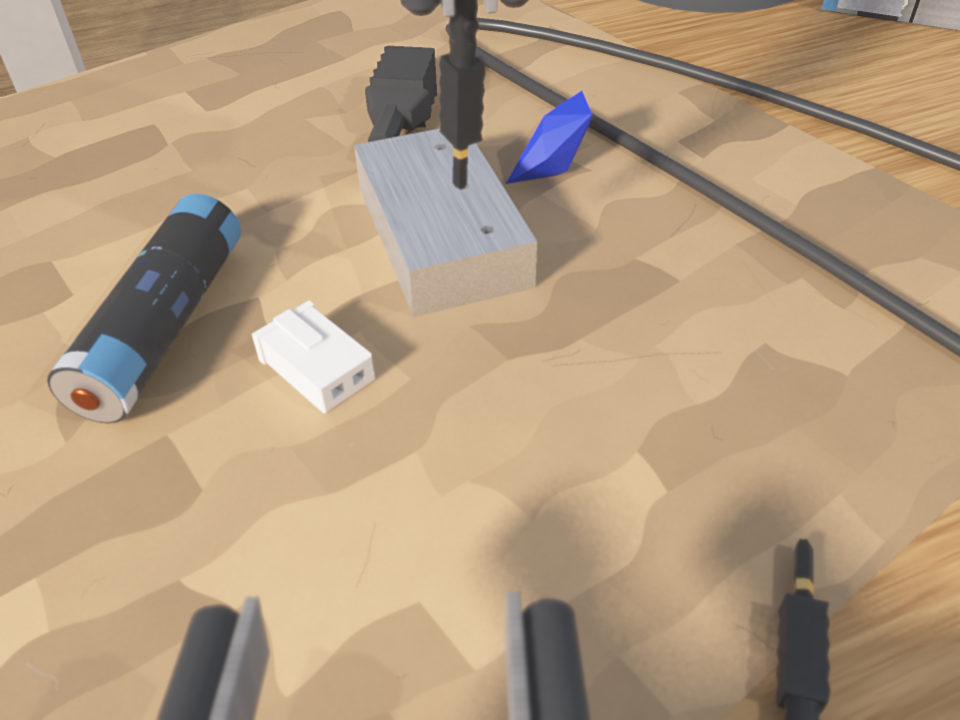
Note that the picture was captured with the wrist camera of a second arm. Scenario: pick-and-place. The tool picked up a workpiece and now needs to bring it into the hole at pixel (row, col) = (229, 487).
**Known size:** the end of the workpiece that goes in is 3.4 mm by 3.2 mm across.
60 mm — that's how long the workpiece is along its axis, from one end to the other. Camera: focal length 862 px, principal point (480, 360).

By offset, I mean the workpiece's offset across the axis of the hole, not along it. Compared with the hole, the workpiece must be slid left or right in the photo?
Right
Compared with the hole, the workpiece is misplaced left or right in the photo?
Left
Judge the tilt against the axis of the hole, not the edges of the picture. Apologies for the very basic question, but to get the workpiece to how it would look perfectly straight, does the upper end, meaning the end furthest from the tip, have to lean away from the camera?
Yes
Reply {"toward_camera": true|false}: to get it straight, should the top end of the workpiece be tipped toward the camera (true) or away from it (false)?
{"toward_camera": false}
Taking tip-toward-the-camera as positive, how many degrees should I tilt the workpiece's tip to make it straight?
6 degrees
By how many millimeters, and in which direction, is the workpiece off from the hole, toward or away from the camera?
7 mm toward the camera
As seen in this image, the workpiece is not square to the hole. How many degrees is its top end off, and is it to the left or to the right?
3 degrees, to the right
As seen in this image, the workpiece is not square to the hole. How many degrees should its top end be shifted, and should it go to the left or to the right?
3 degrees, to the left
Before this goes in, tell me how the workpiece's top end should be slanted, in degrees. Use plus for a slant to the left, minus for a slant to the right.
+3°
